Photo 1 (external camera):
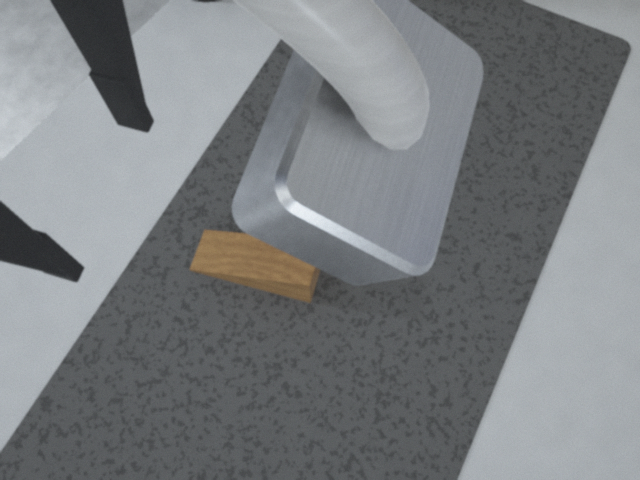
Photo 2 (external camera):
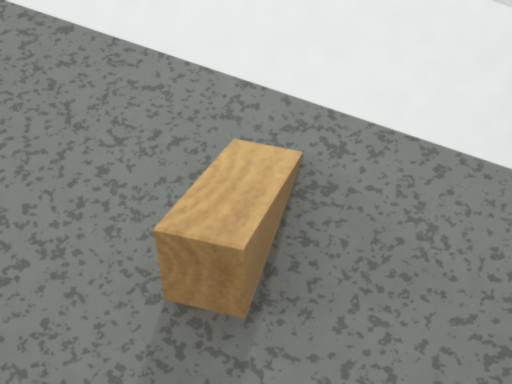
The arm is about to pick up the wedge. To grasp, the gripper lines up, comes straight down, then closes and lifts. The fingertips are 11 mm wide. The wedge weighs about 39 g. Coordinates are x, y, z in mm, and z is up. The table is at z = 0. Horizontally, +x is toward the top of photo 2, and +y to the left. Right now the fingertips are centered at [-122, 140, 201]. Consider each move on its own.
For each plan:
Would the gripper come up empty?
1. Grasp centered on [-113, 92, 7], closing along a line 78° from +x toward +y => Yes.
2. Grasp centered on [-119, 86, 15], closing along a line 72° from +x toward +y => Yes.
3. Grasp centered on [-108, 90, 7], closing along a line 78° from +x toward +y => Yes.
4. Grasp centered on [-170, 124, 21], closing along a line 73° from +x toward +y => Yes.
